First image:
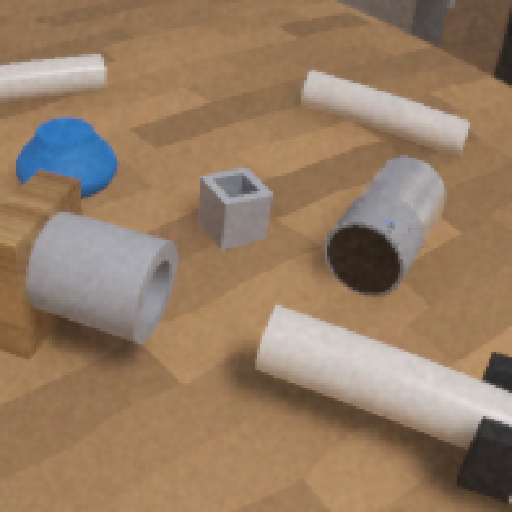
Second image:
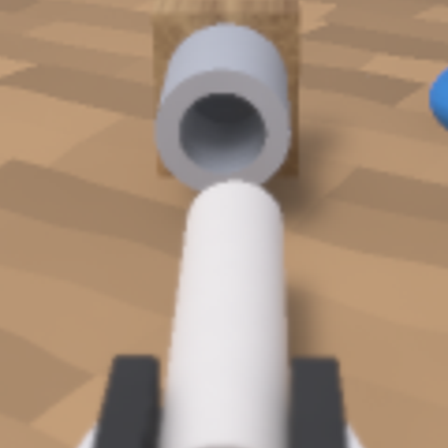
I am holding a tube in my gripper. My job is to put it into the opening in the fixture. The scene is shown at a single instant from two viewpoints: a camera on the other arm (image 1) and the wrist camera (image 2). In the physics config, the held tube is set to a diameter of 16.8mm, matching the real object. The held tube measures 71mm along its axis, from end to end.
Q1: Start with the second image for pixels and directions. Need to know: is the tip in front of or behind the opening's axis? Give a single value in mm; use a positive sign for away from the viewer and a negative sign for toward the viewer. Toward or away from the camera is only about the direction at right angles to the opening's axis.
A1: 5.0
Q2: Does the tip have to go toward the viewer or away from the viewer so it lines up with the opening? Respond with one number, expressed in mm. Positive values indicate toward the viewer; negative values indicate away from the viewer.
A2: 5.0
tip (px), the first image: (267, 337)
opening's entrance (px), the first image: (156, 293)
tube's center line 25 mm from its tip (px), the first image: (362, 372)
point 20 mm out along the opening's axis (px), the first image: (231, 318)
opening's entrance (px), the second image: (222, 133)
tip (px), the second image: (235, 224)
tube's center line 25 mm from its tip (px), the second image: (231, 298)
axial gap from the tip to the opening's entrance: 29.0 mm
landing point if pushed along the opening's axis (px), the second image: (238, 157)
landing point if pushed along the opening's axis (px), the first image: (160, 301)
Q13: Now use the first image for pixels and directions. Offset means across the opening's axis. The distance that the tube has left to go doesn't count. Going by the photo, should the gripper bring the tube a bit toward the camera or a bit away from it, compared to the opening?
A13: A bit toward the camera, 5.8 mm.
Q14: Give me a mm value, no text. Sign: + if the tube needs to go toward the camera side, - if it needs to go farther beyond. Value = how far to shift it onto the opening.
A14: 5.8
